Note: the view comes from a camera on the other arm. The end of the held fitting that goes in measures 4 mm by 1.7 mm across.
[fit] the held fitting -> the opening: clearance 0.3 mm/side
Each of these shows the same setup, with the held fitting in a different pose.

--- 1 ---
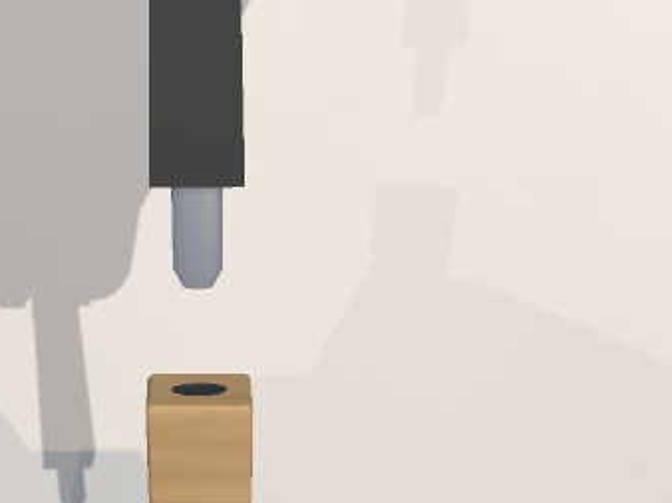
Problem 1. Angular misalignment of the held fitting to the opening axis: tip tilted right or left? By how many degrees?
0°

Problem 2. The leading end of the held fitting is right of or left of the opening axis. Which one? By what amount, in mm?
0 mm

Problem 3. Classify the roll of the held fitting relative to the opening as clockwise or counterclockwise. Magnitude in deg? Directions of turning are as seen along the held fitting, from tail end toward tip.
0°

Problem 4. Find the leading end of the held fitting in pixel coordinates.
[198, 286]

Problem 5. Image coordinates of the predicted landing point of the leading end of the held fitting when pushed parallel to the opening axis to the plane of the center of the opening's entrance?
[199, 389]

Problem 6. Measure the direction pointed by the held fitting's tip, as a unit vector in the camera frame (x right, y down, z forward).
[0.00, 0.86, 0.52]

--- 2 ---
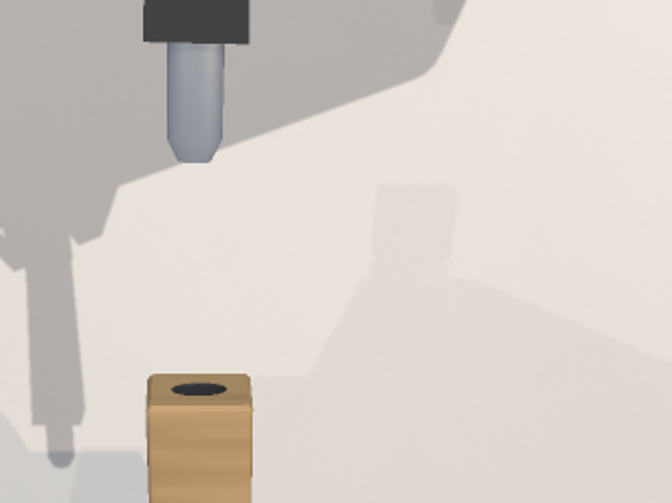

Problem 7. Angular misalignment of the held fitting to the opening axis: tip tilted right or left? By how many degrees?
left, 1°

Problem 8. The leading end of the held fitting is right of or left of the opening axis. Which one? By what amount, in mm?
0 mm

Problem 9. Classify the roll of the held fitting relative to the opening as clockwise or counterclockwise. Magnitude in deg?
0°

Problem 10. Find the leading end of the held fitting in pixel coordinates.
[194, 161]

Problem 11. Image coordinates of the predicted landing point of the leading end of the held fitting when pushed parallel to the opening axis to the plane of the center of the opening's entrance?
[197, 411]

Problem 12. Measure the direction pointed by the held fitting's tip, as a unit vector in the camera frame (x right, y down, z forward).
[-0.03, 0.85, 0.52]

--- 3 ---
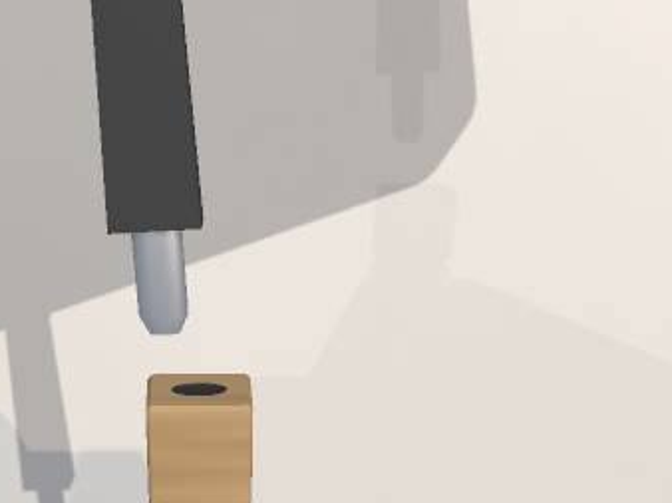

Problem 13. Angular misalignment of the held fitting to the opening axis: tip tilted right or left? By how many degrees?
right, 3°

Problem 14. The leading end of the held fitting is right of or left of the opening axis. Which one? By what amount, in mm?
left, 3 mm

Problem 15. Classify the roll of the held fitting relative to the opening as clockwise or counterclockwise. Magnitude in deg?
clockwise, 2°

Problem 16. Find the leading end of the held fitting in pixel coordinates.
[165, 333]

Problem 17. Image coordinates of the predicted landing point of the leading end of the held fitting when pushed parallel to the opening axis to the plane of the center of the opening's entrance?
[166, 399]

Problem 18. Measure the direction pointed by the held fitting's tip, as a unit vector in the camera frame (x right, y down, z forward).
[0.06, 0.90, 0.42]

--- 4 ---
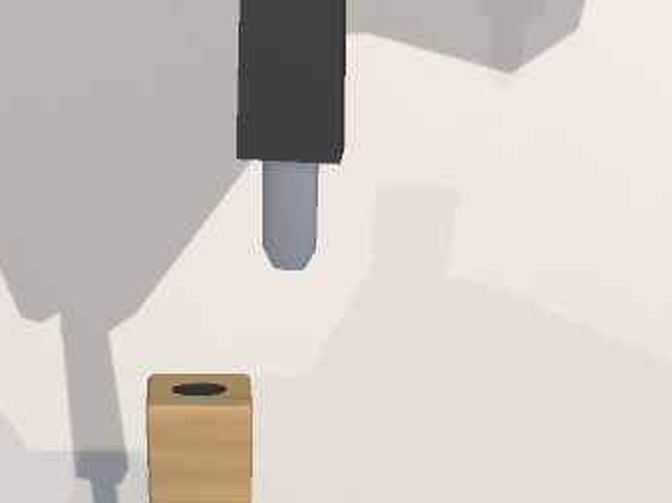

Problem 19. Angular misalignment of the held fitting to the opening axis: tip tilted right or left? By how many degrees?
right, 1°

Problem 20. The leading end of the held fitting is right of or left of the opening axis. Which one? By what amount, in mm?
right, 7 mm

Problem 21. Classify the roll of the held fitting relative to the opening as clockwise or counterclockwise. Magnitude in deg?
clockwise, 12°

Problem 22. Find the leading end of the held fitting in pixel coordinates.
[288, 267]

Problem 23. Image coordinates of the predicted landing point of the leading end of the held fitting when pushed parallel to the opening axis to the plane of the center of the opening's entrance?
[284, 426]

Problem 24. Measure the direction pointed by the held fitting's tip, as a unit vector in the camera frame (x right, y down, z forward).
[0.02, 0.83, 0.56]

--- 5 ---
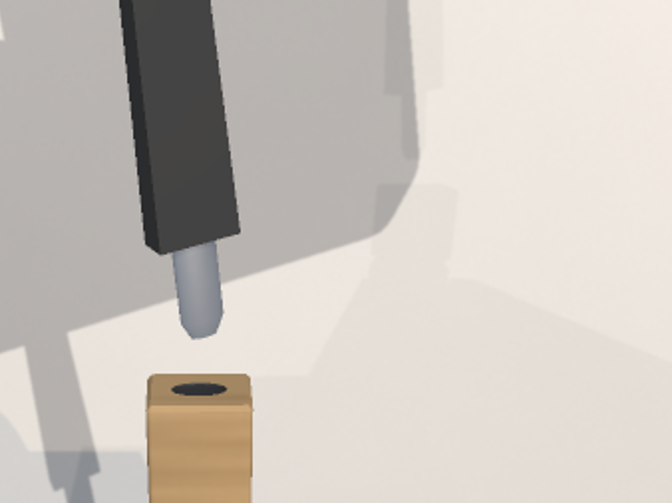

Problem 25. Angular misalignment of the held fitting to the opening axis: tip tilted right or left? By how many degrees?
right, 6°

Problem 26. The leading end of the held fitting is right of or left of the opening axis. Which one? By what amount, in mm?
0 mm

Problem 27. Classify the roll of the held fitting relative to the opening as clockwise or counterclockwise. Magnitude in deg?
counterclockwise, 26°

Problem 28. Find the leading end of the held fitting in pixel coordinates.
[204, 335]

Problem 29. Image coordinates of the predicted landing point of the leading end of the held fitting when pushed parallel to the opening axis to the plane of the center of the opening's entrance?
[204, 368]

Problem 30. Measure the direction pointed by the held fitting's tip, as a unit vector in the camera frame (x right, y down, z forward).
[0.10, 0.85, 0.52]

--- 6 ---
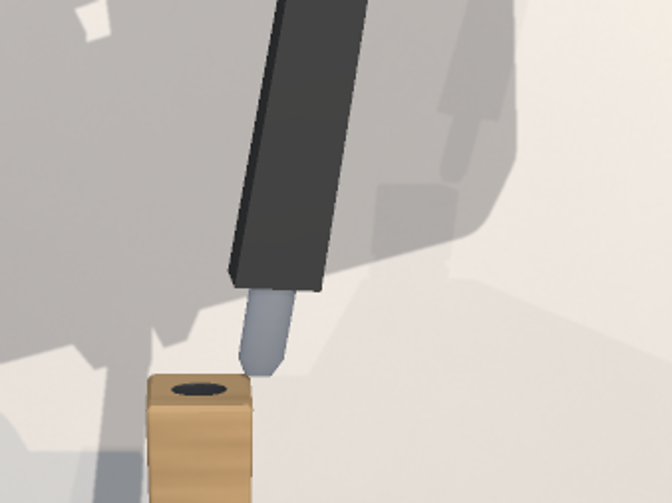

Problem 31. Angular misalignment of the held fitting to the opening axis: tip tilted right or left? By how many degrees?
left, 8°

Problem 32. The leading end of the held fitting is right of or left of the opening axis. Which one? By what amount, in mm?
right, 5 mm

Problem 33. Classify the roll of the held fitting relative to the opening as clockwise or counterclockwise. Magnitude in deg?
counterclockwise, 9°

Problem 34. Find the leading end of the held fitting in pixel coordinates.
[258, 374]

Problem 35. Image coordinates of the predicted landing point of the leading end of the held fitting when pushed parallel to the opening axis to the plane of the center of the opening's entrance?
[258, 377]

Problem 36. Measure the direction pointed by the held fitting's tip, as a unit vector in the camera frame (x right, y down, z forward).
[-0.13, 0.83, 0.54]
